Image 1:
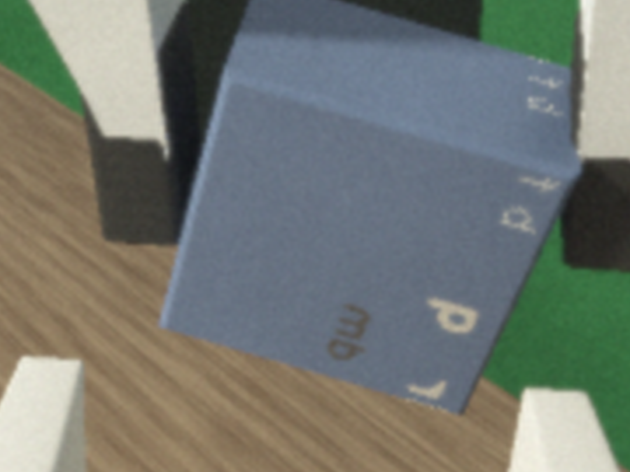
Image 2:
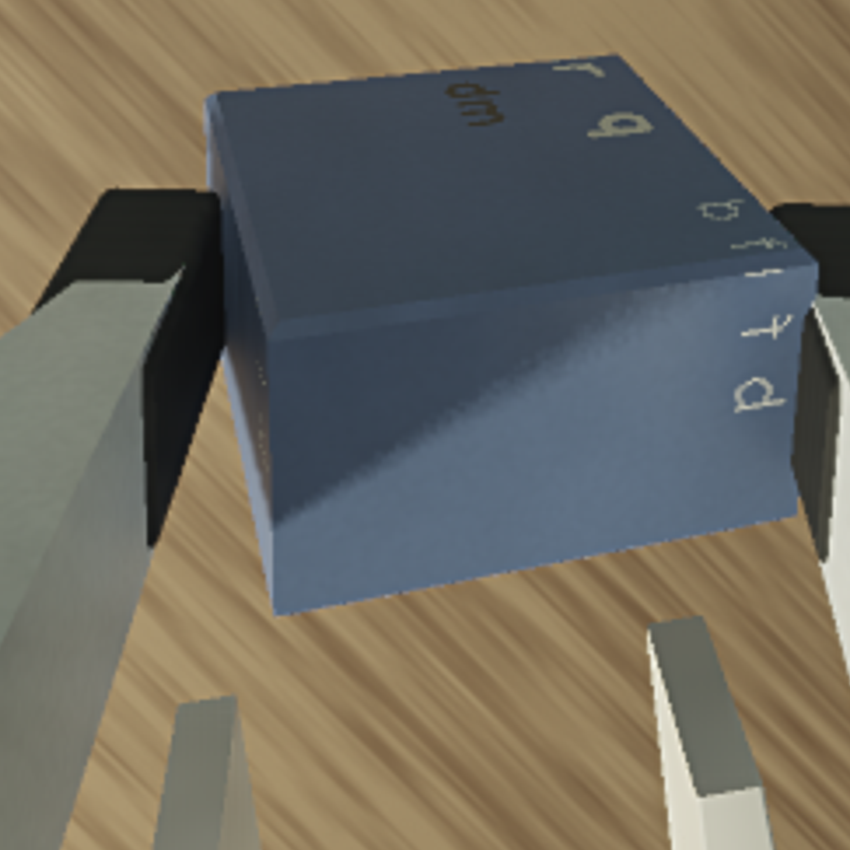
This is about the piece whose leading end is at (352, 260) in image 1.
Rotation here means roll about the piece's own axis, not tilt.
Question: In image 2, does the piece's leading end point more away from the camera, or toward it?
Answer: away
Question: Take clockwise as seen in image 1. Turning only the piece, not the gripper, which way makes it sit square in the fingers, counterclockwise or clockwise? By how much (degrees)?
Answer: counterclockwise, 17 deg
